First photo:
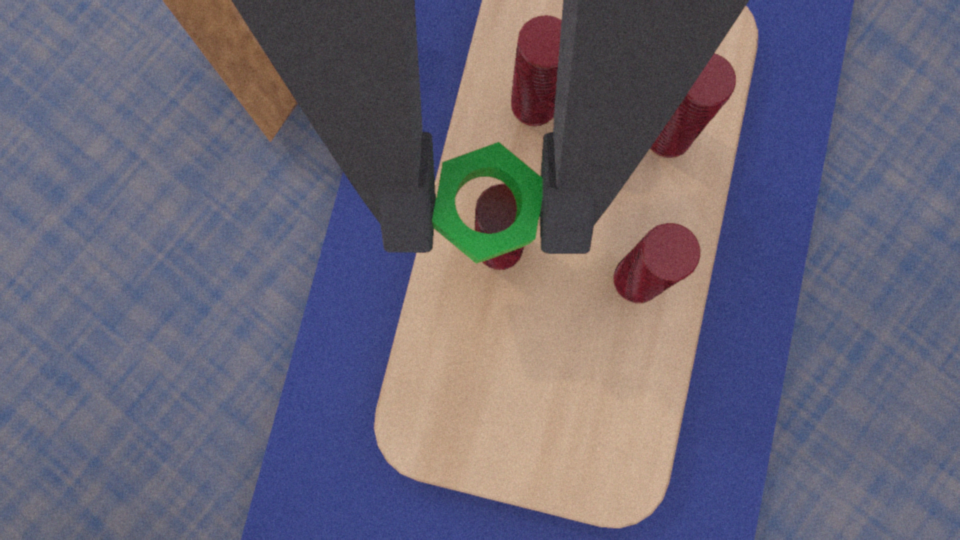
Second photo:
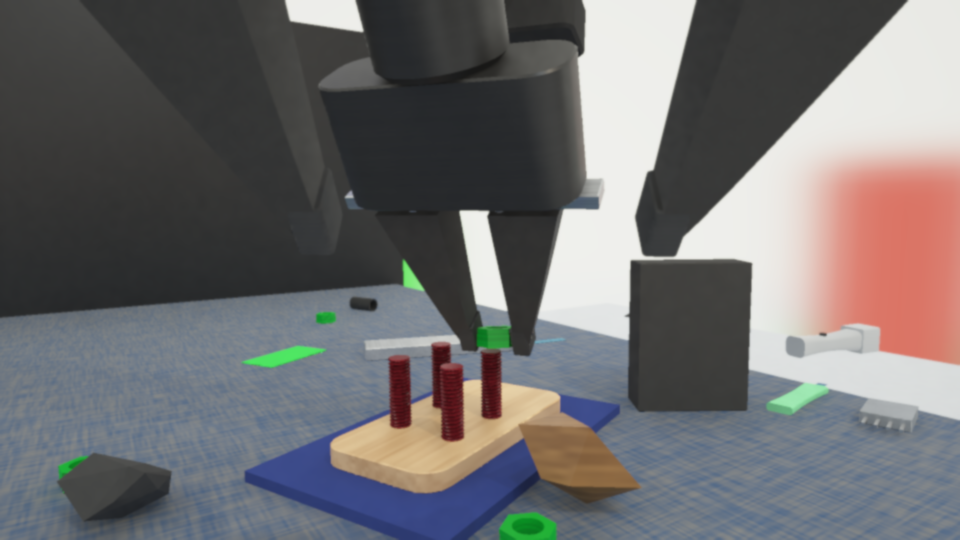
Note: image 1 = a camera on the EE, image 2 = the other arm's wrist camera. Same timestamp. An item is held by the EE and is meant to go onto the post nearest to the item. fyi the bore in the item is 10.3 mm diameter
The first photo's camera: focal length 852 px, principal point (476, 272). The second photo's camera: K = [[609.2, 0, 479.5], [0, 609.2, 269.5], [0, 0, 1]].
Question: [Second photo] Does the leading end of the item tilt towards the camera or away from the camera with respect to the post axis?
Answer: towards
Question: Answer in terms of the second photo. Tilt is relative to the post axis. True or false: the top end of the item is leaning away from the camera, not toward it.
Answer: True
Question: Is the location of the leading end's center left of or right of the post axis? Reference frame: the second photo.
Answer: right
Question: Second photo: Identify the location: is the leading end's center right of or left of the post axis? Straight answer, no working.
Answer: right
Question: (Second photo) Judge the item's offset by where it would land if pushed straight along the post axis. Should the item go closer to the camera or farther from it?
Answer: Farther
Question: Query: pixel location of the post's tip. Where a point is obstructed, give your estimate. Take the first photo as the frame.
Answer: (504, 211)
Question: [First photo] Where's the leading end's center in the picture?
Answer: (485, 208)
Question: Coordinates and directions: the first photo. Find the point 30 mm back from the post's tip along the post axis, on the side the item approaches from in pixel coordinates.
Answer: (511, 158)
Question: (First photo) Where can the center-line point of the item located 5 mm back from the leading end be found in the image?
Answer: (487, 203)
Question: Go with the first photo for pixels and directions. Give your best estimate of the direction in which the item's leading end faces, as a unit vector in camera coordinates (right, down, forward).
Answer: [-0.05, 0.06, 1.00]
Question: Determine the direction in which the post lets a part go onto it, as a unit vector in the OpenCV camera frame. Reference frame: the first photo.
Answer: [0.00, 0.16, 0.99]
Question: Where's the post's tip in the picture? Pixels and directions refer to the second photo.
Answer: (491, 350)
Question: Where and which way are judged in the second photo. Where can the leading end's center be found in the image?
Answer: (497, 346)
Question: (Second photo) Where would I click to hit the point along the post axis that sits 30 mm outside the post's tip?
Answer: (490, 285)
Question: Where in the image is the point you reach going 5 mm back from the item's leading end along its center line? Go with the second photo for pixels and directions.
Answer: (497, 335)
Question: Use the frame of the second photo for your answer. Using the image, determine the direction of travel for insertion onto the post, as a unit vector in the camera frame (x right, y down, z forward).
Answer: [0.01, 0.99, 0.10]
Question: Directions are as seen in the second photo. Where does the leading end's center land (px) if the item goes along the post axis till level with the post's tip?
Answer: (497, 351)
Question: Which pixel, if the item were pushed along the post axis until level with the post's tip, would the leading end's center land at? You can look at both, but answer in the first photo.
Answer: (485, 211)
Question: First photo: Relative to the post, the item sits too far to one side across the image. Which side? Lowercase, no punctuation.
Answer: left
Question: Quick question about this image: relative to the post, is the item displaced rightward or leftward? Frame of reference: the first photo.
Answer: It's displaced leftward.
